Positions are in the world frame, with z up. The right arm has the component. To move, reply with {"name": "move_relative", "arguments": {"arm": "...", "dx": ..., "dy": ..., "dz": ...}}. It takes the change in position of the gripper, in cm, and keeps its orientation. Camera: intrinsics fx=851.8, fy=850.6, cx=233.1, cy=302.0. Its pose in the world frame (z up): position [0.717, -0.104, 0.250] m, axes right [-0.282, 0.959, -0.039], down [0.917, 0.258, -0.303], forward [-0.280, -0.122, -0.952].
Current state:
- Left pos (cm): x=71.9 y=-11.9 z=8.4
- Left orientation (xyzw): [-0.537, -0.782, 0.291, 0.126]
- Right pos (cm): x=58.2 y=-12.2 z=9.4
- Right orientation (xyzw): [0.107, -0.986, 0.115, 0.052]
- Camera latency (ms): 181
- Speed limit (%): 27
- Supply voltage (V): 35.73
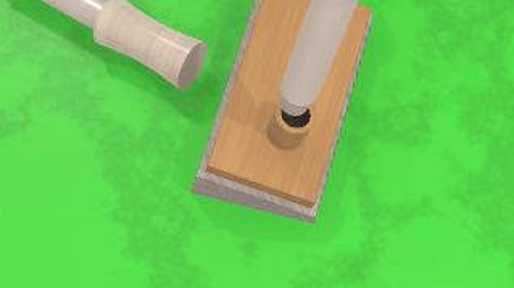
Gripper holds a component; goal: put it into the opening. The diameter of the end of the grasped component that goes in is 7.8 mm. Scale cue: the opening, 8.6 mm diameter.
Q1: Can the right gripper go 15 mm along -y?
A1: {"name": "move_relative", "arguments": {"arm": "right", "dx": 0.0, "dy": -1.5, "dz": 0.0}}

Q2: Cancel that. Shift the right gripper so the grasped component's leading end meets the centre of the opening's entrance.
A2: {"name": "move_relative", "arguments": {"arm": "right", "dx": -0.4, "dy": 0.0, "dz": -1.2}}
